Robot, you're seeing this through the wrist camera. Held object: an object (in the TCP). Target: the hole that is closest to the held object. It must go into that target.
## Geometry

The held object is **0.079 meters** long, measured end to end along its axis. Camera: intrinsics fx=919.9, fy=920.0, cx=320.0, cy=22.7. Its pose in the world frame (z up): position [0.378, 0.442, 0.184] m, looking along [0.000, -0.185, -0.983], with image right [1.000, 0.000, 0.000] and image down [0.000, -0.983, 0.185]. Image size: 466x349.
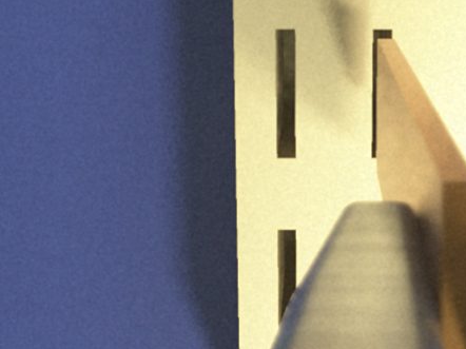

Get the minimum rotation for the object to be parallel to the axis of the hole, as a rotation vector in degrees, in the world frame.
[4, 0, 0]
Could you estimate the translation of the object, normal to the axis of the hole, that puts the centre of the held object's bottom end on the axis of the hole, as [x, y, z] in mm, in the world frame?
[0.0, -0.2, 0.0]
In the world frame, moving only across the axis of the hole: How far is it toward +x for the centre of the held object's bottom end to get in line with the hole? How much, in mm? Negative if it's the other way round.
0.0
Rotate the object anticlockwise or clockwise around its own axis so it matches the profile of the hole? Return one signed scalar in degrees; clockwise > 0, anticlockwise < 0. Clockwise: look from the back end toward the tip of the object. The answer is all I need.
0.0
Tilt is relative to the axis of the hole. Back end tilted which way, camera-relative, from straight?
Toward the camera.
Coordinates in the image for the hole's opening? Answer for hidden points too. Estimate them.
(381, 94)
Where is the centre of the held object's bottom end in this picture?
(385, 106)
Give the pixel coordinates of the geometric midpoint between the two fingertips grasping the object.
(429, 231)
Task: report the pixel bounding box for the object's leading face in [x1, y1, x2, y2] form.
[376, 38, 394, 172]
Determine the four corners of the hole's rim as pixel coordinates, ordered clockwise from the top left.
(372, 29), (392, 29), (390, 158), (371, 158)
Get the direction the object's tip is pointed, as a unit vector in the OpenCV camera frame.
[0.00, -0.11, 0.99]
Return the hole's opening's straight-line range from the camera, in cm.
15.4 cm
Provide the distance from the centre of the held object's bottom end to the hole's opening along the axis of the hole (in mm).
7.8 mm
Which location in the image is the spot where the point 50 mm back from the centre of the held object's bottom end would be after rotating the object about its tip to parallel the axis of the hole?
(418, 236)
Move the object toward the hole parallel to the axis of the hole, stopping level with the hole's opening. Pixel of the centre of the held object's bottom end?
(382, 93)
